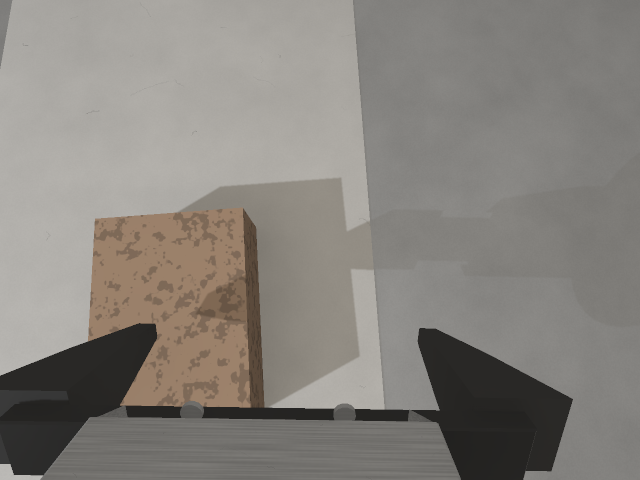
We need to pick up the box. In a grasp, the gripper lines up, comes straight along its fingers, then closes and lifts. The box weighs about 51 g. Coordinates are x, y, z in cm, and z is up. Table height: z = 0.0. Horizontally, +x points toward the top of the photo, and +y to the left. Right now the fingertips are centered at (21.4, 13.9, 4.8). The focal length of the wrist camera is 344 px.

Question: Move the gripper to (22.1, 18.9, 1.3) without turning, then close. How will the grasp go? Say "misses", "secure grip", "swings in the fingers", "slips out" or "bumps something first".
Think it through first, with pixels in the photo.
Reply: Open fingertips: (85, 310) and (291, 313)
Their height above the table: 1.3 cm
Way in: clear.
The fingers overlap it by 2.7 cm from their tips.
Width at the pads: 6.6 cm
Once gripped, the pads press on it about 5° from head-on.
Weight: about 51 g
Center of mass: (184, 319)
The pads can hold that.
Answer: secure grip

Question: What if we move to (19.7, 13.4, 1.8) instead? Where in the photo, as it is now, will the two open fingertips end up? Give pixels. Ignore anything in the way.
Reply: (194, 367) and (412, 370)

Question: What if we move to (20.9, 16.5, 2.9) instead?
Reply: (113, 339) and (345, 343)

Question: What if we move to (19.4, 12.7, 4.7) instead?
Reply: (186, 385) and (453, 390)

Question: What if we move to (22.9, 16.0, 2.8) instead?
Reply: (131, 291) and (355, 295)

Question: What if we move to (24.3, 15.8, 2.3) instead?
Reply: (147, 262) and (359, 266)

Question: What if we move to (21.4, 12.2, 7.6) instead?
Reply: (174, 334) and (505, 340)

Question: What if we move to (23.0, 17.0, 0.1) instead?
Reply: (140, 293) and (329, 297)

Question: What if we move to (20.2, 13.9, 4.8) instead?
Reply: (153, 363) and (420, 367)
